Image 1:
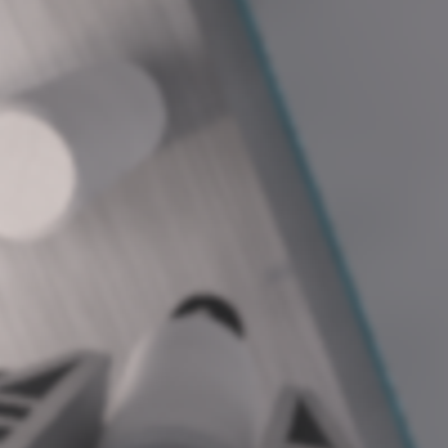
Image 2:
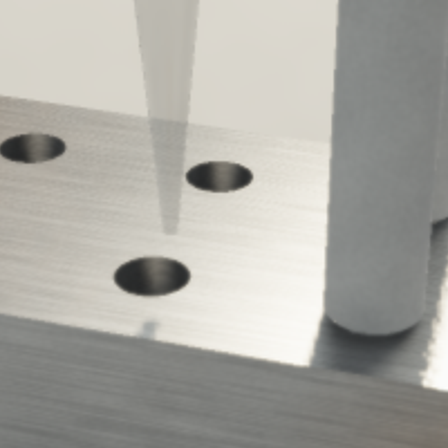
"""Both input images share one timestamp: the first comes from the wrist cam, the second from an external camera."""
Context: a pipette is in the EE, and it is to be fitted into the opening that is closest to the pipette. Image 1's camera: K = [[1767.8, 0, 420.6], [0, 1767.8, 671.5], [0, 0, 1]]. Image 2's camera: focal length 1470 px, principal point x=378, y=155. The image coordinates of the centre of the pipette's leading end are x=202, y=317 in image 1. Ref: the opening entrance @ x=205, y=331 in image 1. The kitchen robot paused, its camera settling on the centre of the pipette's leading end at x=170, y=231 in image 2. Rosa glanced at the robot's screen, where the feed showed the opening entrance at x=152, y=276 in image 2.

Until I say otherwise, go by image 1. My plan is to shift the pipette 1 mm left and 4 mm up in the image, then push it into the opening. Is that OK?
Not yet. That move goes the wrong way. Tilt the pipette's tail end 6 degrees left and 4 degrees down in the image, pivoting on its tip. Move the pipette 1 mm left and 4 mm down in the image. Then push it straight in.
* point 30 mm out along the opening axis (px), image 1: x=176, y=384
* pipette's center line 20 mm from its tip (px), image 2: x=168, y=99
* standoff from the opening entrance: 9 mm
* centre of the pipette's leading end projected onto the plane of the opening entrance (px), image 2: x=170, y=287
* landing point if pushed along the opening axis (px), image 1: x=209, y=303
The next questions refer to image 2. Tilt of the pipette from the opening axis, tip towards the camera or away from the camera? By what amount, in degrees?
7 degrees away
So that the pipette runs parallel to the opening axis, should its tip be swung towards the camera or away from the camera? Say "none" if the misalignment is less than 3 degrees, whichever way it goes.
towards
